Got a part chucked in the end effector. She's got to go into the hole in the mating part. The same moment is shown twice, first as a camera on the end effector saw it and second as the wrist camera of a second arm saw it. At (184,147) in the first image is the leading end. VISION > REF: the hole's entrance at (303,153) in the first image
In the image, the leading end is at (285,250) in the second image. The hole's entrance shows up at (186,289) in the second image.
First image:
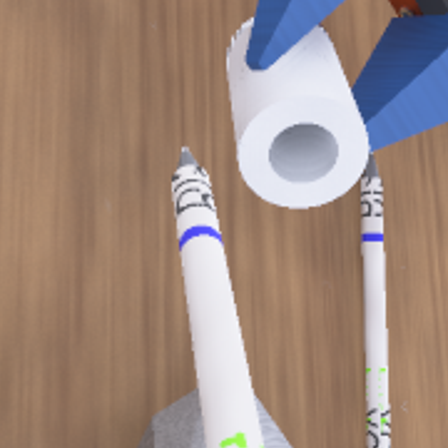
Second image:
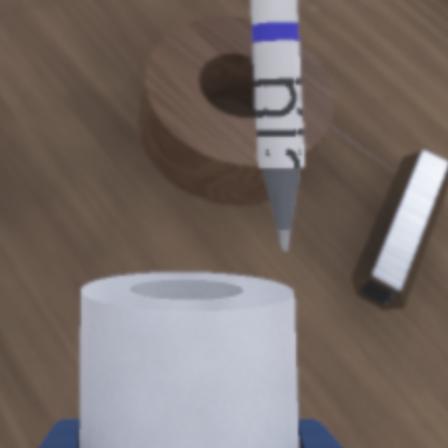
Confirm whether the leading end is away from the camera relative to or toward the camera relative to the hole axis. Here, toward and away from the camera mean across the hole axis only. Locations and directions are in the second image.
Away
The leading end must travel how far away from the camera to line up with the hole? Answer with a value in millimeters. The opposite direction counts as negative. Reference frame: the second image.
-21.3
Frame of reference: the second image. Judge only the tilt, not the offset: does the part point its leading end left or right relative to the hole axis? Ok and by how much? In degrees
Right, 1°
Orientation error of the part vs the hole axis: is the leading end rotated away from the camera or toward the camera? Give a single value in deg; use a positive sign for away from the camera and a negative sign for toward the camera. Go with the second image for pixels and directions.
4
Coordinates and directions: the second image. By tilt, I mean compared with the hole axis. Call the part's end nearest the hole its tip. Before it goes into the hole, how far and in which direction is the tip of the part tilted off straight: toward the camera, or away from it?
4° away from the camera
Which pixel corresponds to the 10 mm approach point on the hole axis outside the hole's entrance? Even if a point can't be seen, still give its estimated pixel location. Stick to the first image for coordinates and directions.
(309,179)
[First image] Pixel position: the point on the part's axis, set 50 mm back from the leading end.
(210,304)
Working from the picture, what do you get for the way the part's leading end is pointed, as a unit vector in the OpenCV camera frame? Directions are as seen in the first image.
[-0.10, -0.50, 0.86]
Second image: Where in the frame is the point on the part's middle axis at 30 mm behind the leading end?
(276,63)
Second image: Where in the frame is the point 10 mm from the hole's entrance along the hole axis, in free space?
(185,212)
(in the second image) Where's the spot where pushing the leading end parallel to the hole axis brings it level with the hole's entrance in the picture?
(285,267)
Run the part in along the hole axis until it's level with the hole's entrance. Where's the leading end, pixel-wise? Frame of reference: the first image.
(184,141)
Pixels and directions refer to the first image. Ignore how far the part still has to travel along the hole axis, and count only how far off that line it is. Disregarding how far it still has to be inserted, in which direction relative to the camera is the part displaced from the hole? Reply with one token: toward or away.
toward
